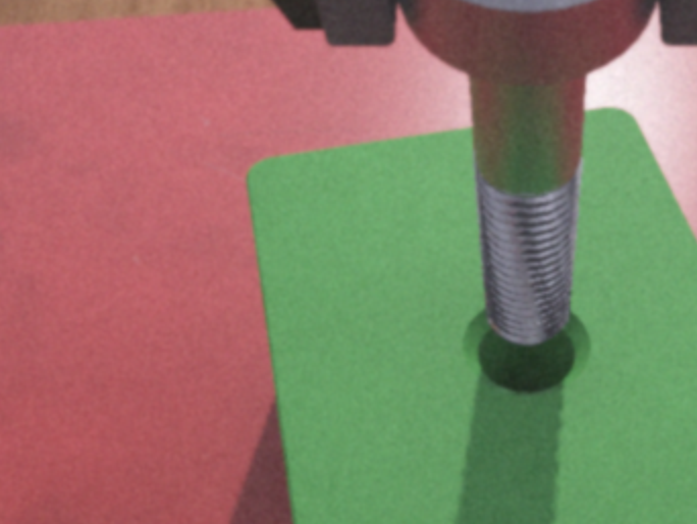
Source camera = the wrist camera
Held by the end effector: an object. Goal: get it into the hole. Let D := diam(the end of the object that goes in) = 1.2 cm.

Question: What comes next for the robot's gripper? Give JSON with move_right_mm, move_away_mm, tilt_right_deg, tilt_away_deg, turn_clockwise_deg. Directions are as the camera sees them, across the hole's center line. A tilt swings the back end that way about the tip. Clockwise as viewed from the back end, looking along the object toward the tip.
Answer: {"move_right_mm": 0.0, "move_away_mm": -3.9, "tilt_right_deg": 1, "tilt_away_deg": 13, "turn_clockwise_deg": 0}
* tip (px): (527,307)
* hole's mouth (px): (526,344)
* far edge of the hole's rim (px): (527,307)
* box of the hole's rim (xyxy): [477, 307, 575, 383]
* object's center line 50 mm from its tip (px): (527,61)
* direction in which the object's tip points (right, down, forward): [0.00, 0.45, 0.90]
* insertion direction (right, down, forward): [-0.02, 0.63, 0.77]
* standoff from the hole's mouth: 3 mm
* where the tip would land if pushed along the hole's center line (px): (527,322)
